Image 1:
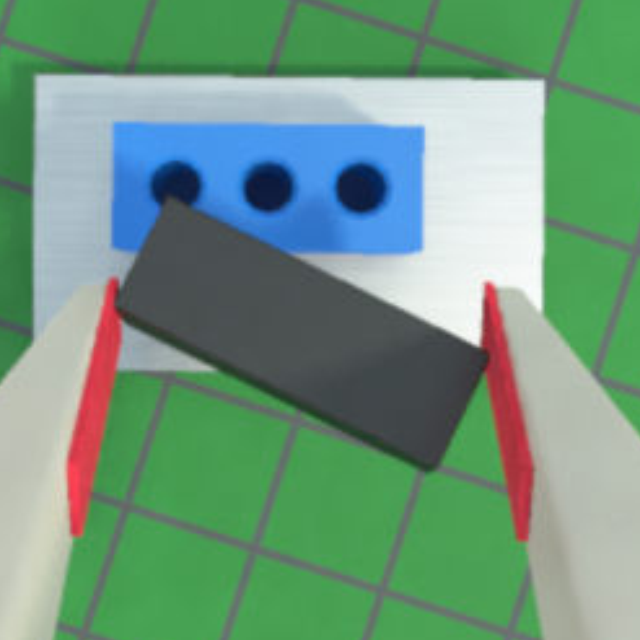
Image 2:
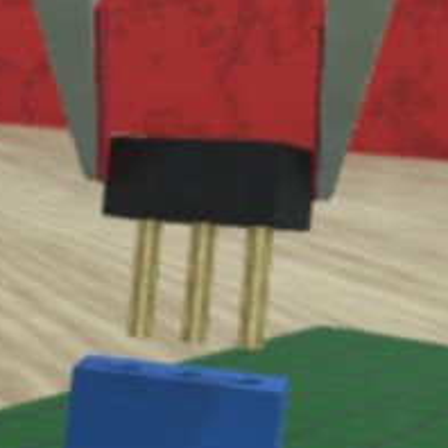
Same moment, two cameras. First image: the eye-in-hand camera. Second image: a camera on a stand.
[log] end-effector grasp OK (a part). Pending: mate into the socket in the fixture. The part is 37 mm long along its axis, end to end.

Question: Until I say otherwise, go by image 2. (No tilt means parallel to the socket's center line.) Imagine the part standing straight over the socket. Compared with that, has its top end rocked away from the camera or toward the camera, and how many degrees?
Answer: Away from the camera, 9 degrees.
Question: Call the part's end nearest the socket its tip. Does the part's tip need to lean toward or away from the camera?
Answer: It needs to lean away from the camera.
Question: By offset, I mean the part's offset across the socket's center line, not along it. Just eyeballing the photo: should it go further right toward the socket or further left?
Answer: It should go further left.
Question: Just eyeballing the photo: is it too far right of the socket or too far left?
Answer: It's too far right.
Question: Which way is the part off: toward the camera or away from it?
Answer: Toward the camera, 23.0 mm.
